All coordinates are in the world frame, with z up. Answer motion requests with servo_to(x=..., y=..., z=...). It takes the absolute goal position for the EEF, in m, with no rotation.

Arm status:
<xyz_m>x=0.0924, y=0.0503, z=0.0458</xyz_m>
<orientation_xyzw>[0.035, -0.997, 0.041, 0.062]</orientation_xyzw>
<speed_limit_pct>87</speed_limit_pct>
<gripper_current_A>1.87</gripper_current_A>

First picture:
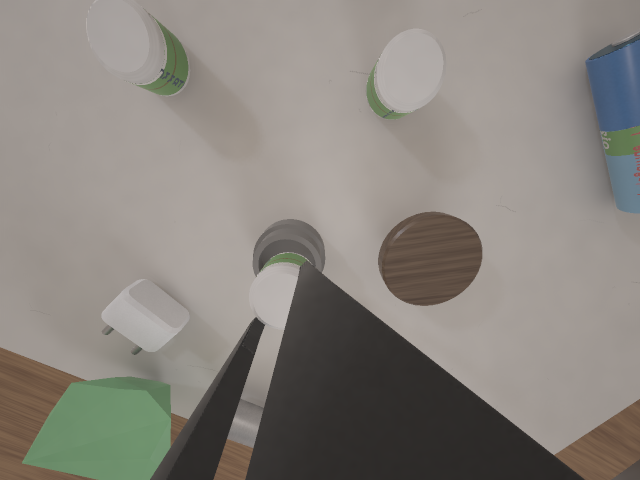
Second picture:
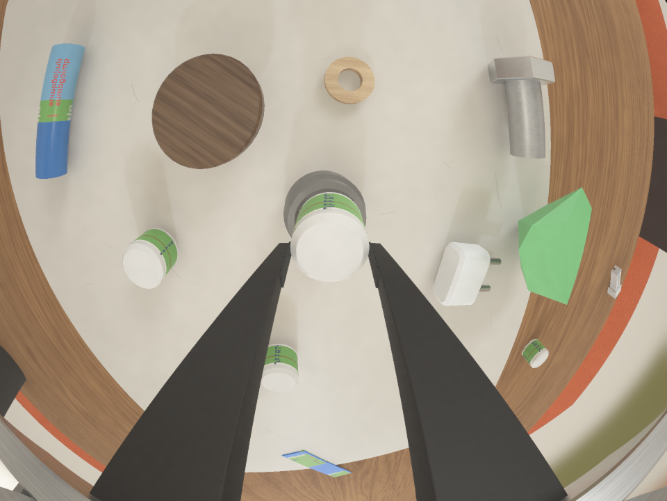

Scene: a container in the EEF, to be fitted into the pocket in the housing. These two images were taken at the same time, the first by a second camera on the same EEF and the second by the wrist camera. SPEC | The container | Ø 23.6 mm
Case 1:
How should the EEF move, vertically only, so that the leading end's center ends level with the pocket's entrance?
servo_to(x=0.0924, y=0.0503, z=0.0381)

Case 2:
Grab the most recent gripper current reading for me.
1.87 A
